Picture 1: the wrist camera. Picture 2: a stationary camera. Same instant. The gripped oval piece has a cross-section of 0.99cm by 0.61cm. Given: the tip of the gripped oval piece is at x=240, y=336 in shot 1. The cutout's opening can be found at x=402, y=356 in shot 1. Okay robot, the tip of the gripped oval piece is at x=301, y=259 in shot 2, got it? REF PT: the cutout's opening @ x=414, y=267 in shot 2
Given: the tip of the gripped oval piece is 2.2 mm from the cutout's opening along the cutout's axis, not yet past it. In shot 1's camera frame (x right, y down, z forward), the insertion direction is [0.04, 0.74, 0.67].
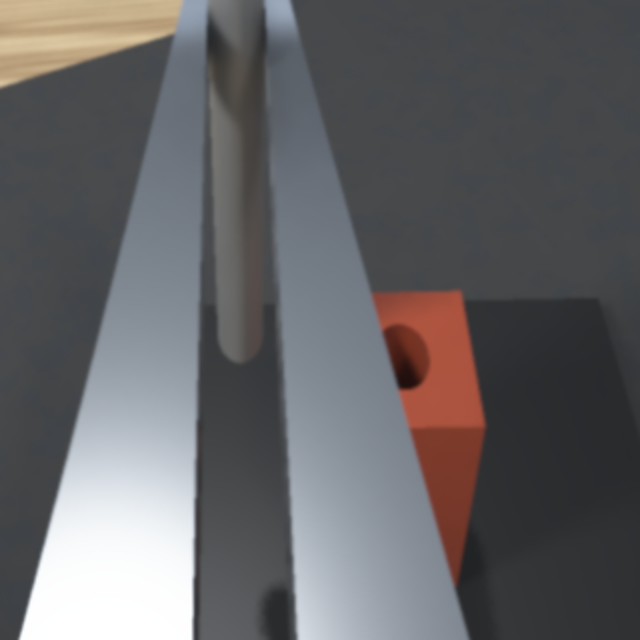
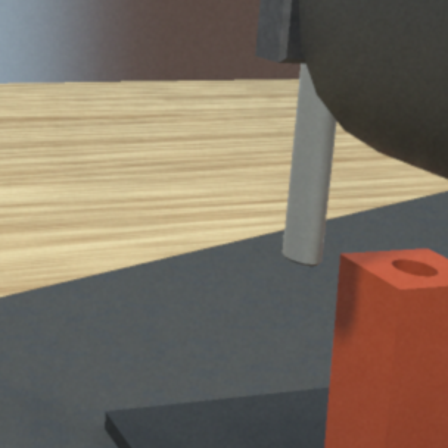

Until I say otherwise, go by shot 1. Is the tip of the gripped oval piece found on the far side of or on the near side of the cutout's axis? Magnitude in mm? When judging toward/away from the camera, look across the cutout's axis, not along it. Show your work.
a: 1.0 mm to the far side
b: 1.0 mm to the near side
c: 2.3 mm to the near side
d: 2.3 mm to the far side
Shot 1: tip at x=240, y=336, cutout at x=402, y=356
Shot 2: tip at x=301, y=259, cutout at x=414, y=267
Let g be the gap along the axis, d the offset away from shot 1's camera, and s the offset to the right in shot 1
s ≈ -22.0 mm
In shot 1 it looks 0.2 mm out along the axis: 0.62 g + 0.78 d + 0.09 s = 0.2
In shot 2 it looks -0.5 mm out along the axis: 0.96 g + 0.24 d + 0.13 s = -0.5
Solving: g = 2.2 mm, d = 1.0 mm
=> a
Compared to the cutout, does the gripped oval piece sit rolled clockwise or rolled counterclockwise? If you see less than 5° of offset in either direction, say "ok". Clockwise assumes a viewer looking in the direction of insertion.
ok
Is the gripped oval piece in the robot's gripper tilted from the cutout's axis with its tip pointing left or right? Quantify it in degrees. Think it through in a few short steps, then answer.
Tip at x=240, y=336
50 mm back along its center line: x=236, y=37
If it were straight, that would be at x=220, y=37
The difference has a component of 16.4 px right
At about 9.36 px/mm, that's 16.4 / 9.36 = 1.8 mm
Its top leans asin(1.8 / 50) = 2° that way, so its tip points left
=> 2° left
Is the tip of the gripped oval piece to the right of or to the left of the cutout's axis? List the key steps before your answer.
Tip at x=240, y=336, cutout at x=402, y=356
Gap along the axis ≈ 2.2 mm
Pushed straight in, it lands at x=241, y=346
Its miss has a component of 161.0 px left
Scale that way ≈ 7.32 px/mm
Offset = 161.0 / 7.32 = 22.0 mm
=> left
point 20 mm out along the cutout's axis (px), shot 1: x=410, y=255
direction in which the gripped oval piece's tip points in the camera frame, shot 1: [0.01, 0.75, 0.67]
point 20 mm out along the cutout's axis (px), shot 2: x=425, y=160
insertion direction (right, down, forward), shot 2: [-0.06, 0.96, 0.28]
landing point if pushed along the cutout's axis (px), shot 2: x=300, y=271
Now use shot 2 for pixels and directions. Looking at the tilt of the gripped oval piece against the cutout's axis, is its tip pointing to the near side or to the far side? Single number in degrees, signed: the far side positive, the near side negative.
-1
